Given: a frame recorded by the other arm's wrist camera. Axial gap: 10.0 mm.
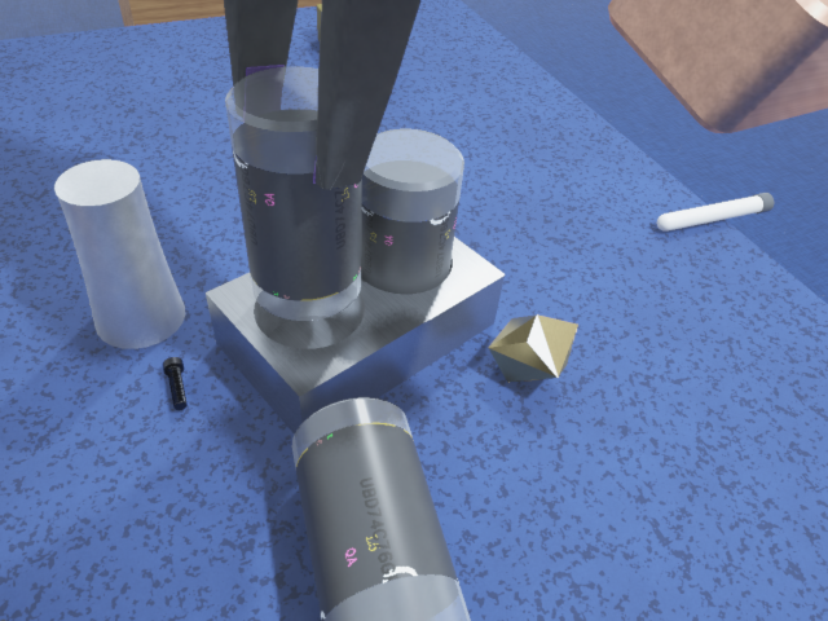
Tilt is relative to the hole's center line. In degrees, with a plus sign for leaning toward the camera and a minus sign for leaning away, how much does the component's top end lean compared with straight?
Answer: -2°

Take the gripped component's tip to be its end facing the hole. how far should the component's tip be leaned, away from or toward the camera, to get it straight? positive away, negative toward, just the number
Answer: +2°

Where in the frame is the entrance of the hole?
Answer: (309, 307)

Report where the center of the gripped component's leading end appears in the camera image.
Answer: (307, 287)

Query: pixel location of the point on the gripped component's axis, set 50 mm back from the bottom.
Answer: (299, 169)

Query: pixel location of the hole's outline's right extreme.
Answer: (364, 304)

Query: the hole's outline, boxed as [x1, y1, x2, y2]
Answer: [254, 270, 364, 348]

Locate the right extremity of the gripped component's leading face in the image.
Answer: (355, 284)

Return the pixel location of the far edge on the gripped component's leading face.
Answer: (305, 257)

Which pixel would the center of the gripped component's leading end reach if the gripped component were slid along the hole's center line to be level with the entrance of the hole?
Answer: (308, 306)

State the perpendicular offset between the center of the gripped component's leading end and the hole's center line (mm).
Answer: 0.7 mm
